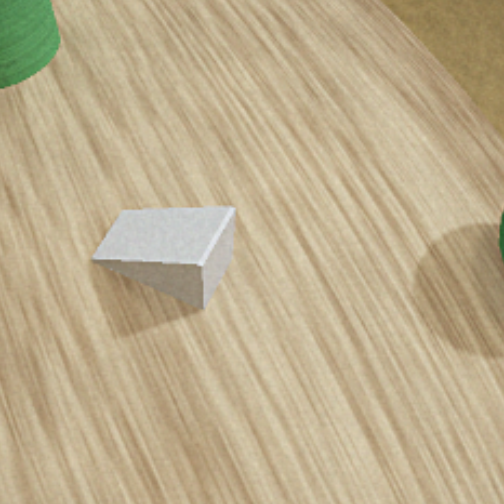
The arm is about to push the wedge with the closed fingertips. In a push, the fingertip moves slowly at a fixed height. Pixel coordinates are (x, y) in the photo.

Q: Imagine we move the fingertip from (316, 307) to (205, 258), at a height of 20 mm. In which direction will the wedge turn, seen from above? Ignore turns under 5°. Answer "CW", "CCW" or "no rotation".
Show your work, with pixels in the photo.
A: In the photo, it goes mostly left.
The center of mass is at (175, 251). Projected to the push's height, it's at (175, 245).
The push's line passes through the center of mass.
Pushing left, through the center of mass, slides it with almost no turn.
Answer: no rotation
